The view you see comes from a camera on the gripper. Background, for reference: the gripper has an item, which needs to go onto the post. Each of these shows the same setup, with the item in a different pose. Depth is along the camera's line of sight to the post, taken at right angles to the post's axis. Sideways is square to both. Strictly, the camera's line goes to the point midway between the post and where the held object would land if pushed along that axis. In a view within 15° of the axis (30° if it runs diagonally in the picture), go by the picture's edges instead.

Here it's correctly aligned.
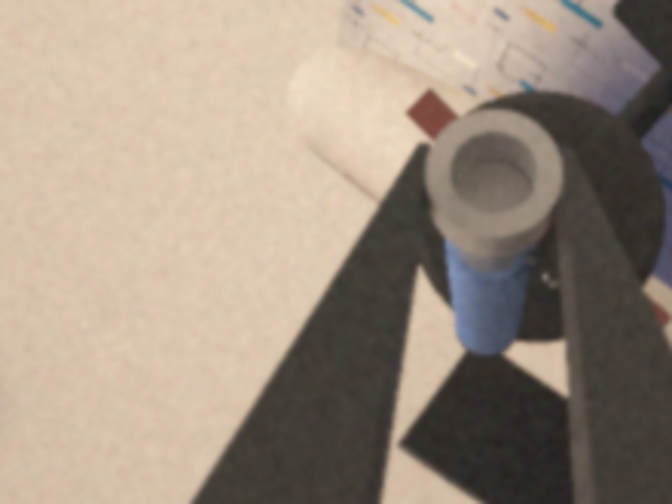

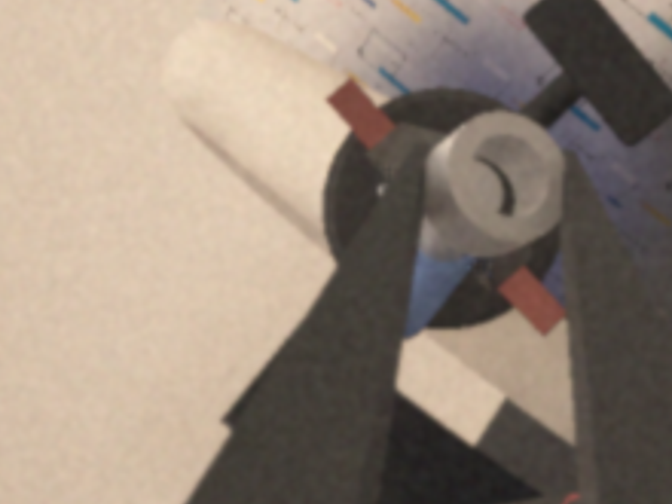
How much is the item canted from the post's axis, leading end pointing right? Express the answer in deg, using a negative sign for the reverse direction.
-12
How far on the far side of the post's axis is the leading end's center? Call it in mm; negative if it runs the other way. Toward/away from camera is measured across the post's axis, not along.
-4.1
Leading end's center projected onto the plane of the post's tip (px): (466, 216)
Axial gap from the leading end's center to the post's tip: 12.6 mm
